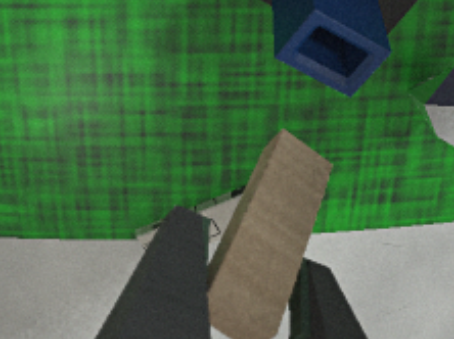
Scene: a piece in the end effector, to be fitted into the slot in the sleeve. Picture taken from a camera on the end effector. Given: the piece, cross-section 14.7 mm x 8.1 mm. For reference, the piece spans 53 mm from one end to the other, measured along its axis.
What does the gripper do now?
Swing the piece's tail end 14 degrees right and 10 degrees to the far side, pivoting on its tip. Shift the piece 10.8 mm right and 12.2 mm to the near side. Then guide it straight in.

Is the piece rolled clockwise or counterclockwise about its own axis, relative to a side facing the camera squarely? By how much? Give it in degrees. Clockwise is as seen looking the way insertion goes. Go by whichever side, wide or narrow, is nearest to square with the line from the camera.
19 degrees clockwise

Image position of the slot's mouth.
(333, 56)

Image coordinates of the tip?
(298, 156)

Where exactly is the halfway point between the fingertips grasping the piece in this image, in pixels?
(250, 242)

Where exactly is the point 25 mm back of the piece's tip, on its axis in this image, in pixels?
(271, 224)

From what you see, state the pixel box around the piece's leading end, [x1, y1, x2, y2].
[263, 127, 334, 184]

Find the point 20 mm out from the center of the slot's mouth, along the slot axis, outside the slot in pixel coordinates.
(341, 109)

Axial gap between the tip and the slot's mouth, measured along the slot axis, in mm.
20.8 mm

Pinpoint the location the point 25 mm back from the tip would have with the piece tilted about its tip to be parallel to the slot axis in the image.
(303, 239)

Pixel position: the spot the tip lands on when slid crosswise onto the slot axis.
(342, 111)

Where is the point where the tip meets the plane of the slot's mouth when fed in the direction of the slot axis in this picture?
(294, 99)
